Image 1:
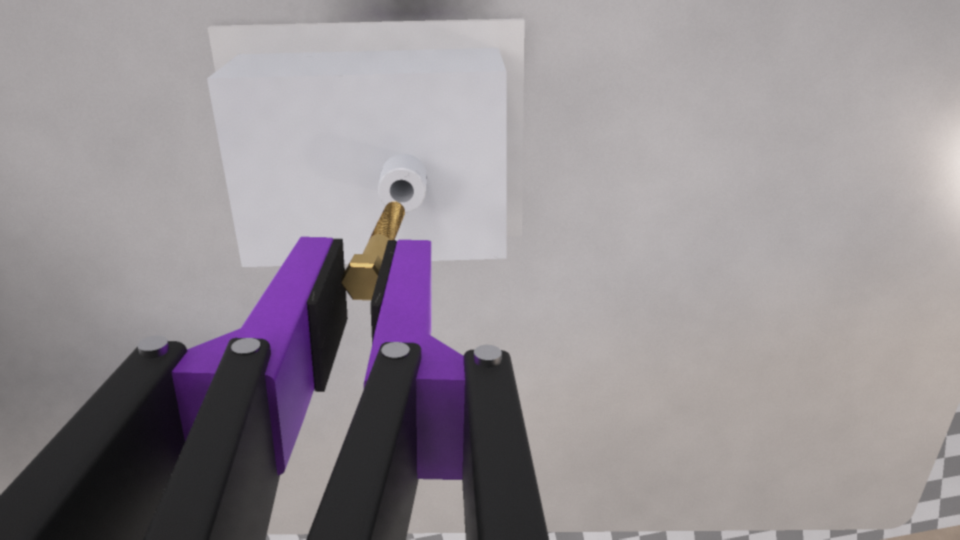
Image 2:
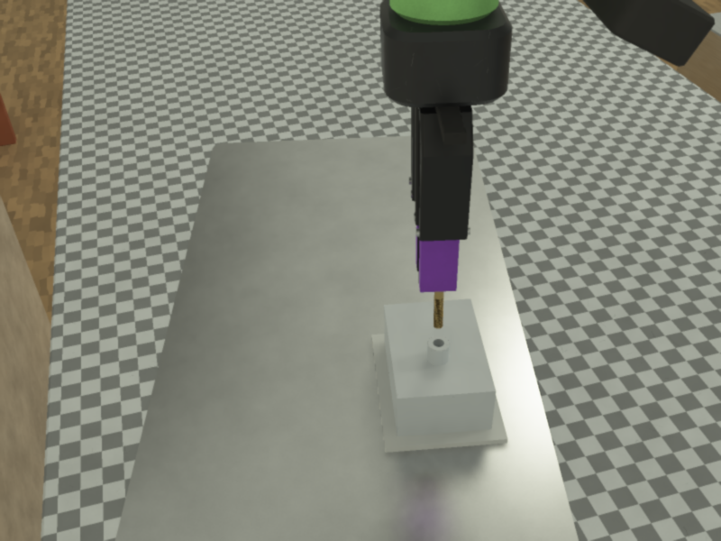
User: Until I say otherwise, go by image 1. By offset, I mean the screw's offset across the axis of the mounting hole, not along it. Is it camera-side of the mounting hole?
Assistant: No.

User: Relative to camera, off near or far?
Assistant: Far

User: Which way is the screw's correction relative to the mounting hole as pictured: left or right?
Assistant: Right

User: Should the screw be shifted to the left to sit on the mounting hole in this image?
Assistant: No

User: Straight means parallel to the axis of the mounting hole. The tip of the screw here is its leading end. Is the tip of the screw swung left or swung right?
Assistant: It's swung right.

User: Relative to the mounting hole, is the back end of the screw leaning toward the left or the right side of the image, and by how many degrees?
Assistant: Toward the left side, 6 degrees

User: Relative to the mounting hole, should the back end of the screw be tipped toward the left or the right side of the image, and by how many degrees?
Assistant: Toward the right side, 6 degrees
